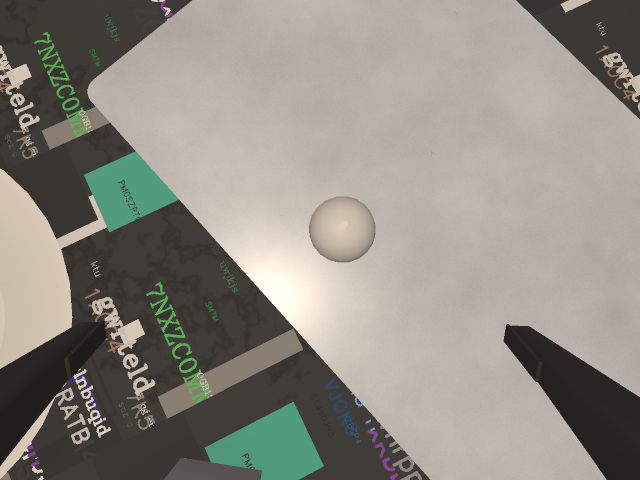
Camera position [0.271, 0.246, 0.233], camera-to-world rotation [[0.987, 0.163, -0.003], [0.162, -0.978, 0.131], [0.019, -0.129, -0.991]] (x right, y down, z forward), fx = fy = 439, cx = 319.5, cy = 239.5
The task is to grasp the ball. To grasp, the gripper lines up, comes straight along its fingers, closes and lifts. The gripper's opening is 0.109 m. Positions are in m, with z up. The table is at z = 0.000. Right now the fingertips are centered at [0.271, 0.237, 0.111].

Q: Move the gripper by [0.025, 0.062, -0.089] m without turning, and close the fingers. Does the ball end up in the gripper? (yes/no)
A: no

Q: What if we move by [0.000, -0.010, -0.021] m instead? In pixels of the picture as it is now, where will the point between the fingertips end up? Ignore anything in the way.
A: [302, 357]

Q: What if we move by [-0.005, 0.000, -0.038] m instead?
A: [294, 320]

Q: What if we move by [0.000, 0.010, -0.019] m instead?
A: [312, 293]

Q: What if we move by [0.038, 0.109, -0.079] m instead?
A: [423, 105]

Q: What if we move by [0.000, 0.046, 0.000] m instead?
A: [333, 170]

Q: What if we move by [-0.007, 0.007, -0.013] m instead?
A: [287, 301]

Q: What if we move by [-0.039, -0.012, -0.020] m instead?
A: [179, 344]
